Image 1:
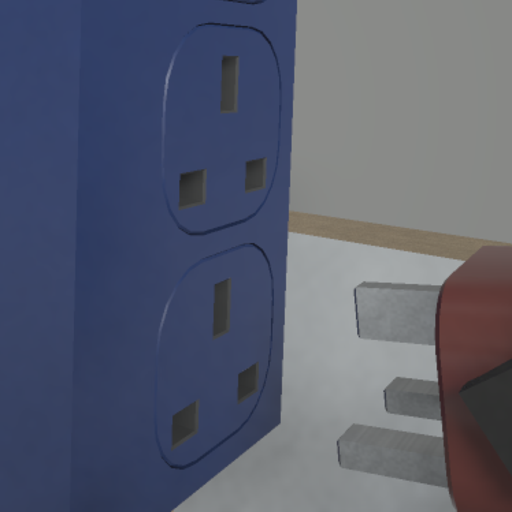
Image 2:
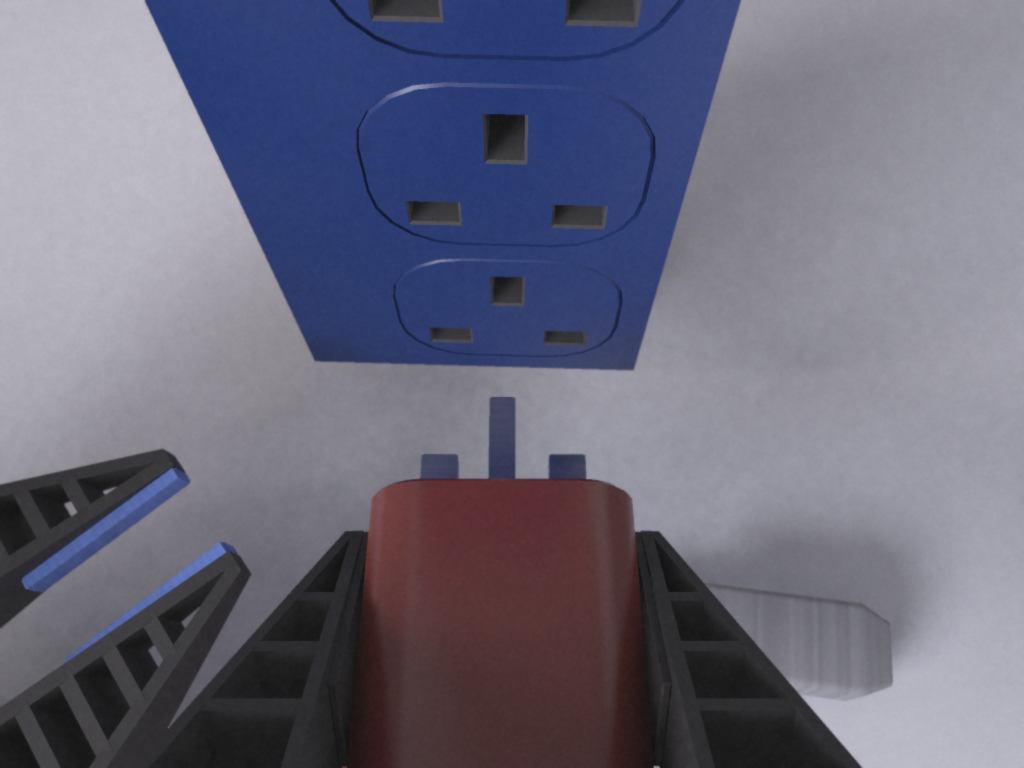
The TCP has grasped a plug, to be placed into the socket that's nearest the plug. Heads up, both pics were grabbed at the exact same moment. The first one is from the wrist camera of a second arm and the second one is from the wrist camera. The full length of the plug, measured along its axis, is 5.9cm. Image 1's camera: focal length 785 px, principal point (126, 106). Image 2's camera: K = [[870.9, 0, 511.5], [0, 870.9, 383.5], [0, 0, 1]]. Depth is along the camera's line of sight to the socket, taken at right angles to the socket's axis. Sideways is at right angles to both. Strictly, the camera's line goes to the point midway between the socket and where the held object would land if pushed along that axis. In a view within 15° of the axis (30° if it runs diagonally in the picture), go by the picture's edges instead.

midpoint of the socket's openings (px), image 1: (220, 350)
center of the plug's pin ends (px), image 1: (362, 357)
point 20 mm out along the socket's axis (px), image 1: (328, 380)
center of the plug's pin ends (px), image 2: (503, 431)
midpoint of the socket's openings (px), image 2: (507, 312)
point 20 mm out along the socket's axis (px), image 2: (503, 413)
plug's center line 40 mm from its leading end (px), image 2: (501, 679)
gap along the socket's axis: 25 mm
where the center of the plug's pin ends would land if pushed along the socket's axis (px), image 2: (508, 298)
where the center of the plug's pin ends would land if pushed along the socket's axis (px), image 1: (222, 321)
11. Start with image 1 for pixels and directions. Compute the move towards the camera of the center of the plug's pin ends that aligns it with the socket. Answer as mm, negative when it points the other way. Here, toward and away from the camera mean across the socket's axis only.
-2
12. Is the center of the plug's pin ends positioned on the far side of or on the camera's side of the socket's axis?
camera's side
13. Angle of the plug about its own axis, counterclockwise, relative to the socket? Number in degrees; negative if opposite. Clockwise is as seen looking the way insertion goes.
0
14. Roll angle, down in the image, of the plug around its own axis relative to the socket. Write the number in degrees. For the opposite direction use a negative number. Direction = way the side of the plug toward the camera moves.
0
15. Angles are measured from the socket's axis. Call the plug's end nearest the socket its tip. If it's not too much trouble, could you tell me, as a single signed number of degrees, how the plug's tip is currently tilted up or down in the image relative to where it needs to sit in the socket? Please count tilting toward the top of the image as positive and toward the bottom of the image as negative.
-8°
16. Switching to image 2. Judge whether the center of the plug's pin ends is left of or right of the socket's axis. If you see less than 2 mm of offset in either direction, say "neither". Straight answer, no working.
neither
